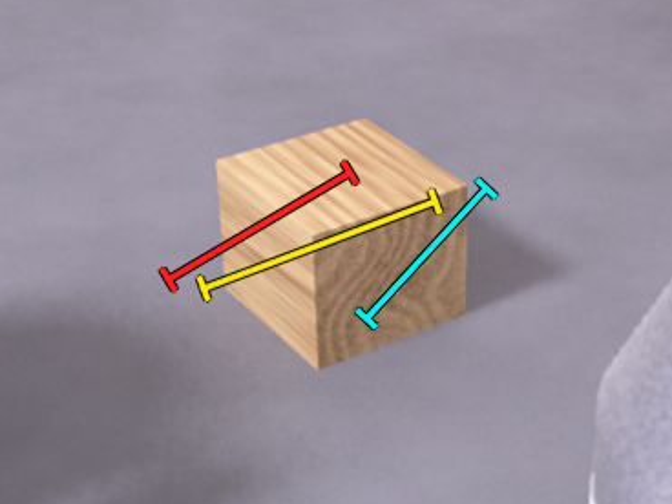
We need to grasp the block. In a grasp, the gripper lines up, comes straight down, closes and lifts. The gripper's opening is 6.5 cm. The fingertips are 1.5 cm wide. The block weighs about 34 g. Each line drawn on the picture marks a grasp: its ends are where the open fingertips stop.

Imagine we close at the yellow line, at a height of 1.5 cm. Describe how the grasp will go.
It's held firmly, and lifts cleanly.
